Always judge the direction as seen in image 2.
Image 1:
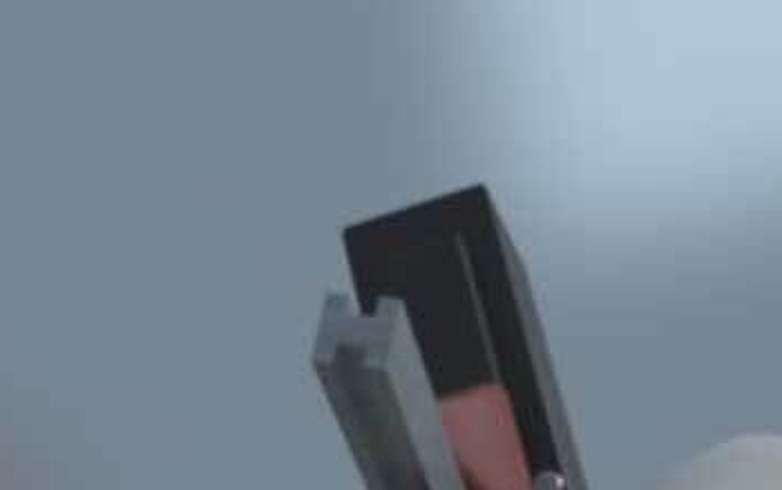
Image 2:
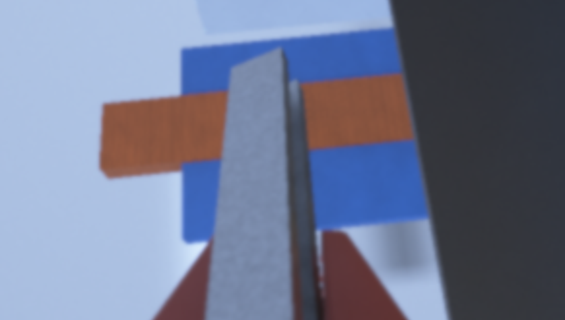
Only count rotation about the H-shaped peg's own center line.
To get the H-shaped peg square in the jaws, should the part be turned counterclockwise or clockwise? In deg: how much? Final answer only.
clockwise, 23°
